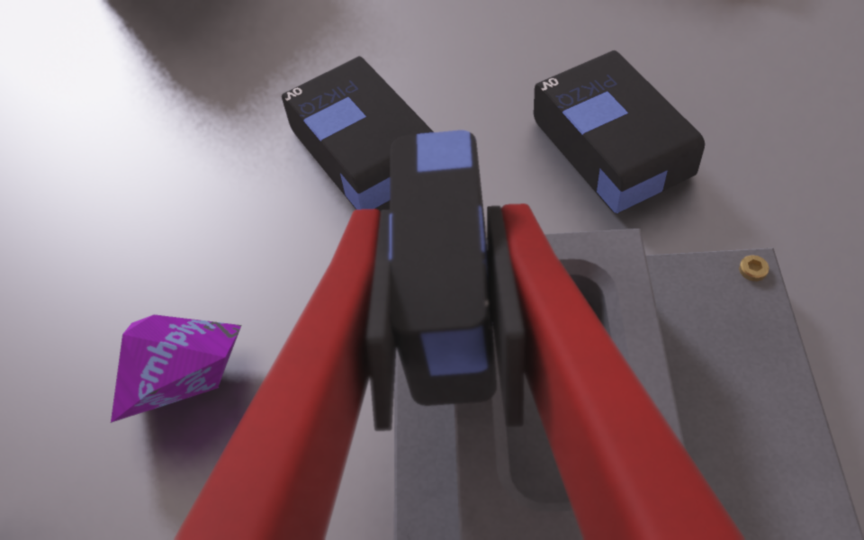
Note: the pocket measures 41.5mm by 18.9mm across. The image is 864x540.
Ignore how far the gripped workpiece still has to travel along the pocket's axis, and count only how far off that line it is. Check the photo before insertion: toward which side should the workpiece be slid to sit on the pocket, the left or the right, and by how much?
The right, 18.0 mm

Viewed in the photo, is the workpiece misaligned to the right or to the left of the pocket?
Left

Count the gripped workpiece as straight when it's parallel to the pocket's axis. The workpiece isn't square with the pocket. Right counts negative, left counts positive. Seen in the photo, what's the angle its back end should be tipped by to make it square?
-2.7°

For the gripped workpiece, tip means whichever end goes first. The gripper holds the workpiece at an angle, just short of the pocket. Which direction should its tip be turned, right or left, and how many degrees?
Left, 2.7 degrees

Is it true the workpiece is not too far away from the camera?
No
